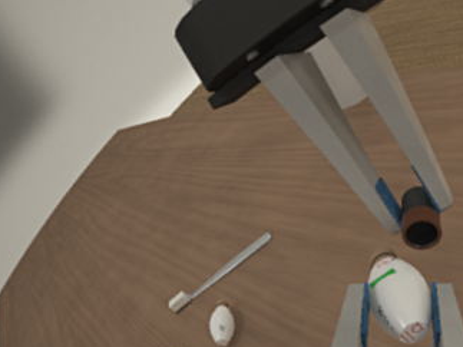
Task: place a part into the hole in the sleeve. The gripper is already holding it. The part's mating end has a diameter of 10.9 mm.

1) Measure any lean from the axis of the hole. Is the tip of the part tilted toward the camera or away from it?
away
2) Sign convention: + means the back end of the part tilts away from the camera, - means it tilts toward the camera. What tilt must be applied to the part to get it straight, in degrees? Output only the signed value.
+5
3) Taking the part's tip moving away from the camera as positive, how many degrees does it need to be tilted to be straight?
-5°
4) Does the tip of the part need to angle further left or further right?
Further right
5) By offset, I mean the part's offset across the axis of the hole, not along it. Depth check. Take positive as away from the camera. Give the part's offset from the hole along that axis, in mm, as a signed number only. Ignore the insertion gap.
+10
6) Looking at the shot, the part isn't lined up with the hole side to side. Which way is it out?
Left
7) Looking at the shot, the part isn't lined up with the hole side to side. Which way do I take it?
Right
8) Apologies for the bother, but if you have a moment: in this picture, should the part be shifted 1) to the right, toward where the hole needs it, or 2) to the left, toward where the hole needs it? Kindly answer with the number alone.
1
